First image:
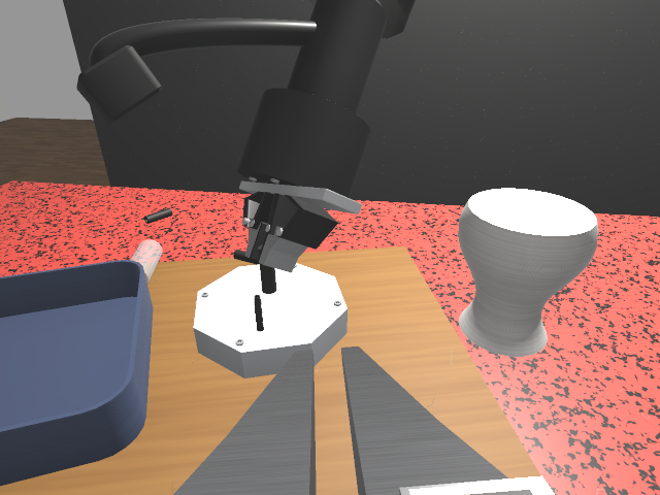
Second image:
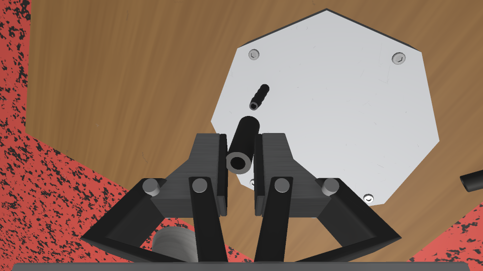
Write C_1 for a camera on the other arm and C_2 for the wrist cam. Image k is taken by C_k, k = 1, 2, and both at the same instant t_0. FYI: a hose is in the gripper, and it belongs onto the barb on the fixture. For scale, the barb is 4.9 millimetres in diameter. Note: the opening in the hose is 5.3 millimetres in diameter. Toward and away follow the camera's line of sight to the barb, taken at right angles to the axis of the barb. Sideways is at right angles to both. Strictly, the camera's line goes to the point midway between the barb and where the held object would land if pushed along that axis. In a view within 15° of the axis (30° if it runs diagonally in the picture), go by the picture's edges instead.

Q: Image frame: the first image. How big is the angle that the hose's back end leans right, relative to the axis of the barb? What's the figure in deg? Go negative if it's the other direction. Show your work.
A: Leading end at (269, 290)
10 mm back along its center line: (268, 276)
If it were straight, that would be at (268, 277)
The difference has a component of 0.0 px left
At about 1.6 px/mm, that's 0.0 / 1.6 = 0.0 mm
Its back end leans asin(0.0 / 10) = 0° that way
Answer: 0
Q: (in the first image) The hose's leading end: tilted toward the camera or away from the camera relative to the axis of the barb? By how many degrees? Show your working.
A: If it were straight, the hose would be seen about 56° from end-on
It's seen about 63° from end-on
Its back end leans 63 - 56 = 7° away from the camera, so its leading end points toward the camera
Answer: 7° toward
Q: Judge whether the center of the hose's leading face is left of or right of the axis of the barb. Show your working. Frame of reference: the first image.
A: Leading end at (269, 290), barb at (257, 296)
Gap along the axis ≈ 2.0 mm
Pushed straight on, it lands at (269, 293)
Its miss has a component of 12.9 px right
Scale that way ≈ 1.58 px/mm
Offset = 12.9 / 1.58 = 8.2 mm
Answer: right
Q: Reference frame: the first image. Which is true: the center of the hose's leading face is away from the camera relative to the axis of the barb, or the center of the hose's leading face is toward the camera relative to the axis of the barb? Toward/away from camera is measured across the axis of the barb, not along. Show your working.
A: The first image: leading end at (269, 290), barb at (257, 296)
The second image: leading end at (249, 125), barb at (253, 106)
Let g be the gap along the axis, d the offset away from the first image's camera, and s the offset to the right in the first image
s ≈ 8.1 mm
In the first image it looks 2.6 mm out along the axis: 0.83 g + 0.56 d - 0.01 s = 2.6
In the second image it looks 3.0 mm across the axis (right is positive): 0.99 d + 0.13 s = 3.0
Solving: g = 1.9 mm, d = 2.0 mm
Answer: away
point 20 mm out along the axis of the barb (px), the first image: (254, 269)
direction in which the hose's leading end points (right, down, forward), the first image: [0.03, 0.92, 0.38]
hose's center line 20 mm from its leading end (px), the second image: (242, 148)
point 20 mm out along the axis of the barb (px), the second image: (241, 124)
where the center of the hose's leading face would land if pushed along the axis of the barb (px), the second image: (250, 123)
